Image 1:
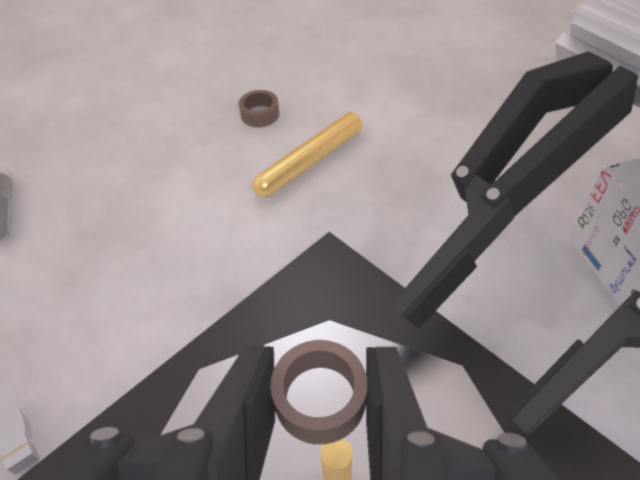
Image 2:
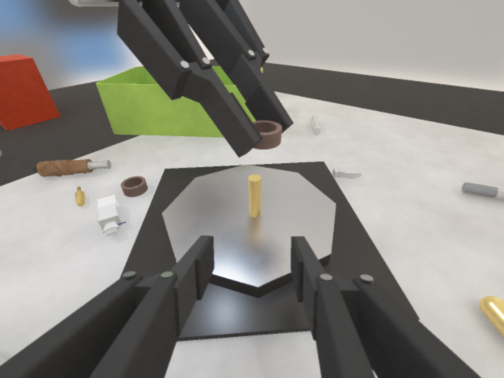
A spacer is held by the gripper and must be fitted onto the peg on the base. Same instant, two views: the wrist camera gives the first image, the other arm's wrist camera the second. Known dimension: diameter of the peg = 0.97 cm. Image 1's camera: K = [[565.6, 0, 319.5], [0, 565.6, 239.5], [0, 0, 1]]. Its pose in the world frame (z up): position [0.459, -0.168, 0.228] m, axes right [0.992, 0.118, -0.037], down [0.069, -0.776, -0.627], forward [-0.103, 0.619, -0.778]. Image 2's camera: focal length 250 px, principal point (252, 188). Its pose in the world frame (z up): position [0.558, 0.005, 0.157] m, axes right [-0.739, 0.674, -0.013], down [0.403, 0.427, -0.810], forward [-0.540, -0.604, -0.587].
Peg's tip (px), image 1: (336, 453)
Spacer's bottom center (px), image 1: (320, 399)
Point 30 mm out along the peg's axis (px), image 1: (334, 414)
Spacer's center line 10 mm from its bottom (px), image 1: (318, 383)
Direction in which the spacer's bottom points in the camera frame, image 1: [0.03, 0.63, 0.78]
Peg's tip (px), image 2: (254, 177)
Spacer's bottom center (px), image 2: (263, 141)
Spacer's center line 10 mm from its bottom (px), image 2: (263, 127)
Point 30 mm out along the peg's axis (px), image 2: (254, 141)
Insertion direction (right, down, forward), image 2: [0.01, 0.81, 0.59]
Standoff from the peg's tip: 30 mm
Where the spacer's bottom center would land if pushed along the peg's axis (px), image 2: (262, 177)
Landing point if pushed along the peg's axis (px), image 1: (323, 438)

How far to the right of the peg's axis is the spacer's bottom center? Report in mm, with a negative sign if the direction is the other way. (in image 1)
-4

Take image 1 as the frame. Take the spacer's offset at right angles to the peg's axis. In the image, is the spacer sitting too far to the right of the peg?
No

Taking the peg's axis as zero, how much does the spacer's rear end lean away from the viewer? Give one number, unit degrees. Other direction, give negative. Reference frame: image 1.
0

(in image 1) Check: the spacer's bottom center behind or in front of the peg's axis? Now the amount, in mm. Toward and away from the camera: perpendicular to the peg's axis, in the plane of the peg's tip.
5 mm behind
